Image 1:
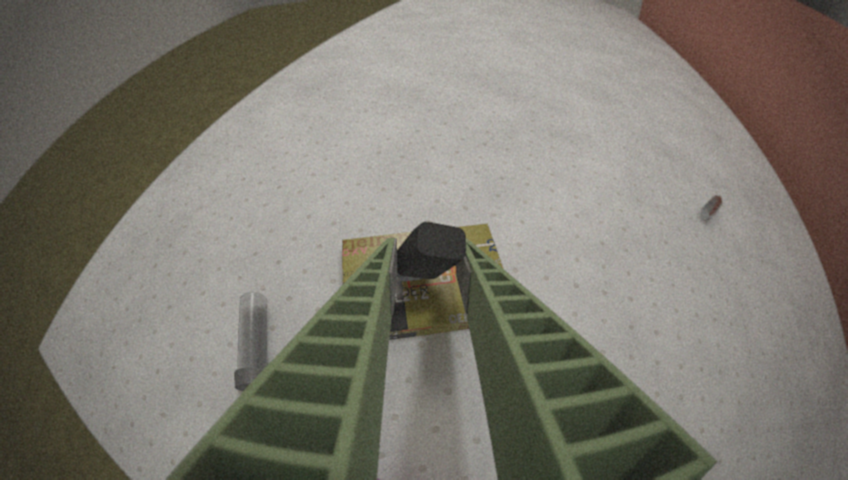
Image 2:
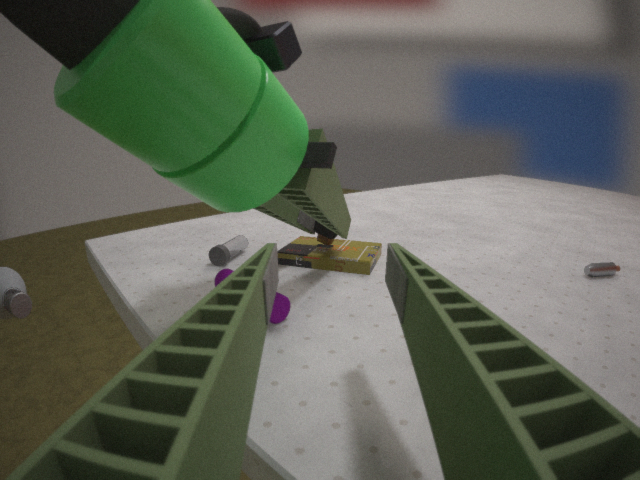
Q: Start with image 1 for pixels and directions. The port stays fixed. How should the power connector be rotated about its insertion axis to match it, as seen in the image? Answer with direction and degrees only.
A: counterclockwise 8 degrees
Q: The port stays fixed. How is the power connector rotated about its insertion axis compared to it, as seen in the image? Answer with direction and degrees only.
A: clockwise 8 degrees
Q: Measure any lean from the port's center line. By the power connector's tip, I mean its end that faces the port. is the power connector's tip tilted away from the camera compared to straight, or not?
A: yes
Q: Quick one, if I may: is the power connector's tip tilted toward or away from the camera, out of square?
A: Away
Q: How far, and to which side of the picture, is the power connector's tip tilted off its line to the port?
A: 18° to the left
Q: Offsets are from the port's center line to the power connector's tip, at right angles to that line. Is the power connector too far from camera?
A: No
